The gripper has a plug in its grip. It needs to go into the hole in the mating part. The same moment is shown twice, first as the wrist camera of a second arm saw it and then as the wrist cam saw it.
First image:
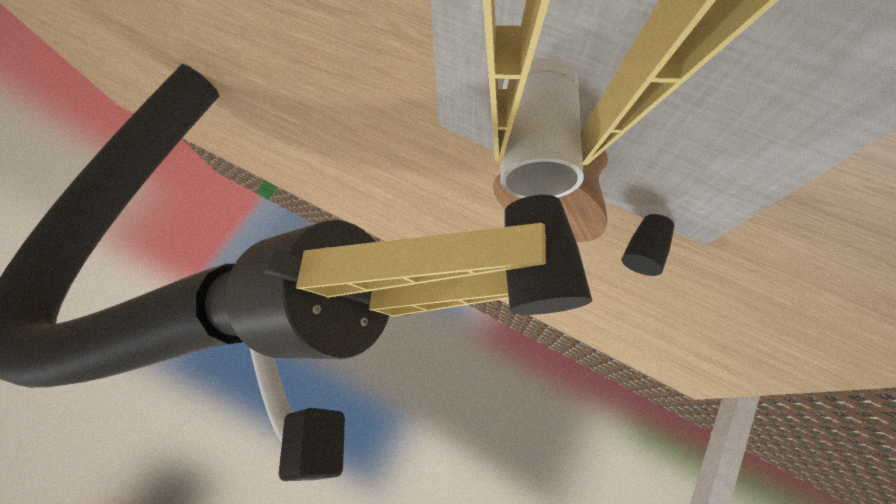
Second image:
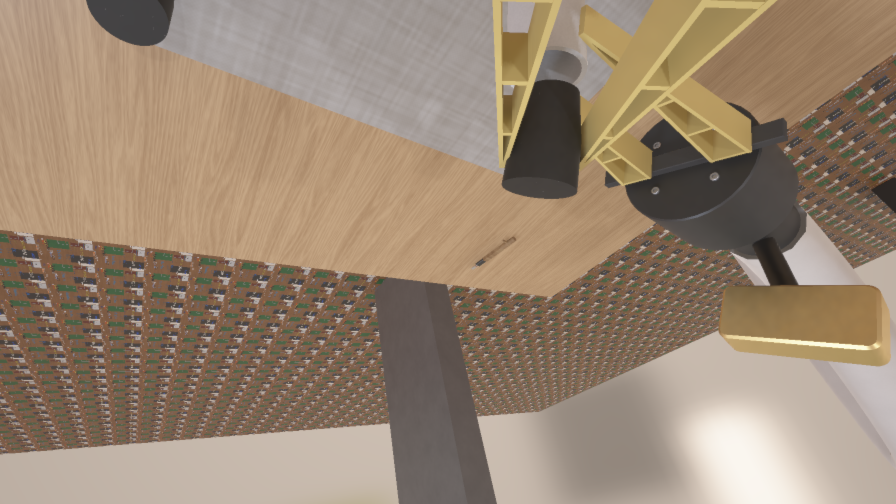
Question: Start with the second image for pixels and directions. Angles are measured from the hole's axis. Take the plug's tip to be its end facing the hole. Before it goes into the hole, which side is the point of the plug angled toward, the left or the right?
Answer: It's angled toward the right.

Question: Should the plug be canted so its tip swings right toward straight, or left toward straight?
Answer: Left

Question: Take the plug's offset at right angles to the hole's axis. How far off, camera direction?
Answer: 3.0 mm too close to the camera.

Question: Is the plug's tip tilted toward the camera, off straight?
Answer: Yes.

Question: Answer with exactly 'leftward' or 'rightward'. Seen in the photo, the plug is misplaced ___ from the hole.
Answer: rightward

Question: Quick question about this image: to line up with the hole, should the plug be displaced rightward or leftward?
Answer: It should be displaced leftward.
